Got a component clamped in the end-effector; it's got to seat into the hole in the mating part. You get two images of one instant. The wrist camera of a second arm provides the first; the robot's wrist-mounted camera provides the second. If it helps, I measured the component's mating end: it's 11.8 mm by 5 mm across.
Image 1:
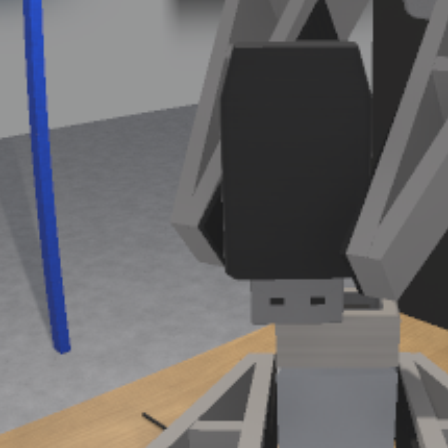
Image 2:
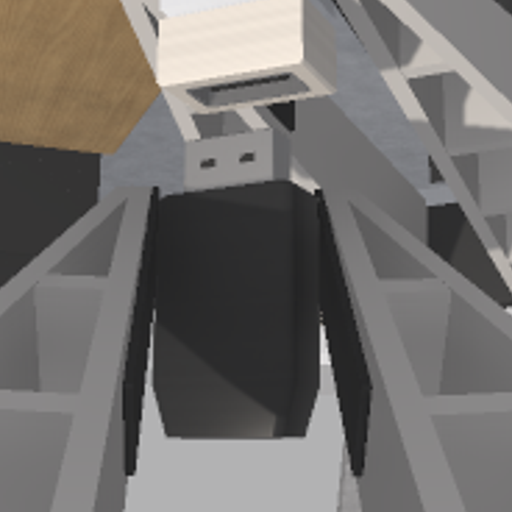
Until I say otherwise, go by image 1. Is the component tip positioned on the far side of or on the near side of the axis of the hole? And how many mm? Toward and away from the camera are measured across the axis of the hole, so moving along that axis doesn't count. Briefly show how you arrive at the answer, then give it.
Image 1: tip at [296, 316], hole at [337, 301]
Image 2: tip at [237, 139], hole at [247, 90]
Let g be the gap along the axis, d the offset away from image 1's camera, and s the offset to the right in image 1
s ≈ -5.5 mm
In image 1 it looks -2.1 mm out along the axis: 0.91 g + 0.42 d + 0.01 s = -2.1
In image 2 it looks 5.9 mm out along the axis: 0.93 g - 0.33 d - 0.15 s = 5.9
Solving: g = 2.1 mm, d = -9.4 mm
=> near side, 9.4 mm
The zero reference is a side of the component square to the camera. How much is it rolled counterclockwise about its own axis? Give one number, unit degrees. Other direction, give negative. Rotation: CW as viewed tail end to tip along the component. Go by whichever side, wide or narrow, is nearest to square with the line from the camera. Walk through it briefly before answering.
Across its tip, its midline runs from [252, 317] to [341, 315]
Square to the camera, that would run from [252, 316] to [341, 315]
So it's rolled about 2° counterclockwise
=> 2
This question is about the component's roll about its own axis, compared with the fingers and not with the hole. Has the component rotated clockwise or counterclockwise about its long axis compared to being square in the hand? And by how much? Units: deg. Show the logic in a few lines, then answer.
Across its tip, its midline runs from [252, 317] to [341, 315]
Square in the fingers, that would run from [258, 307] to [337, 325]
So it's rolled about 29° counterclockwise
=> counterclockwise, 29°
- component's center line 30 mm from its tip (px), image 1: [295, 88]
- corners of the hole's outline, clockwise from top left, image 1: [295, 293], [377, 293], [380, 308], [294, 309]
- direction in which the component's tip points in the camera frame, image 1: [0.00, 0.96, 0.27]
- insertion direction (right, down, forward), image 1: [0.00, 0.96, 0.27]
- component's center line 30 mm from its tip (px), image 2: [235, 391]
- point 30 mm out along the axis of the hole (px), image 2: [246, 363]
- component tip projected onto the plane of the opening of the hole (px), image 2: [237, 123]
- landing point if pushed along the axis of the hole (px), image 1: [297, 330]
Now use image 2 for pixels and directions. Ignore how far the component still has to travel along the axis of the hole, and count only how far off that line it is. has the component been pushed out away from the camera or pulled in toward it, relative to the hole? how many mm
pushed out away from the camera, 10.9 mm
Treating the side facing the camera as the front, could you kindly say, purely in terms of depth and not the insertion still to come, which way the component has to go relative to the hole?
Toward the front
